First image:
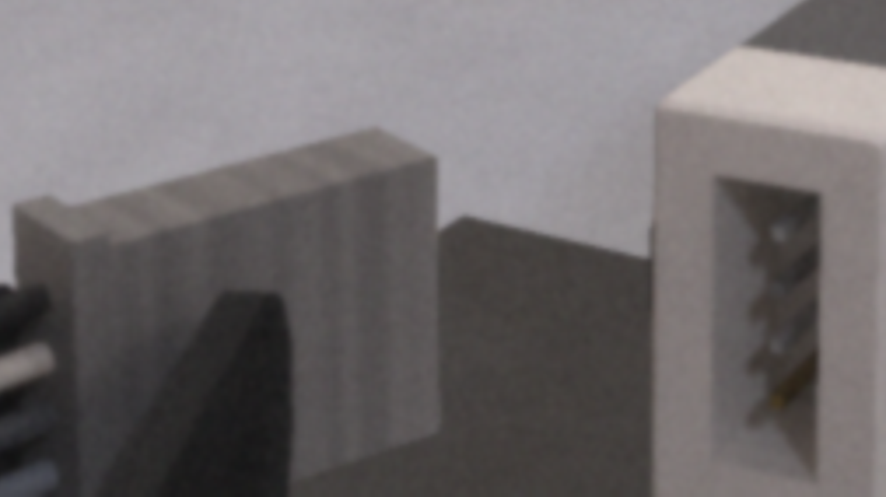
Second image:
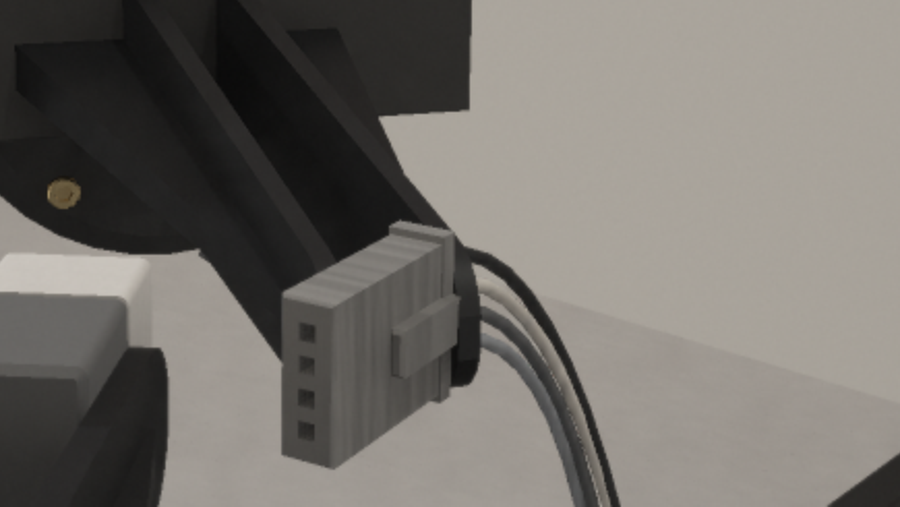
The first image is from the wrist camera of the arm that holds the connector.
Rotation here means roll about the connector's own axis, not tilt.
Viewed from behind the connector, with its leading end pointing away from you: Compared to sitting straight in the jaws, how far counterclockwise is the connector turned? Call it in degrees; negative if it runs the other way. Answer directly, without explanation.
0
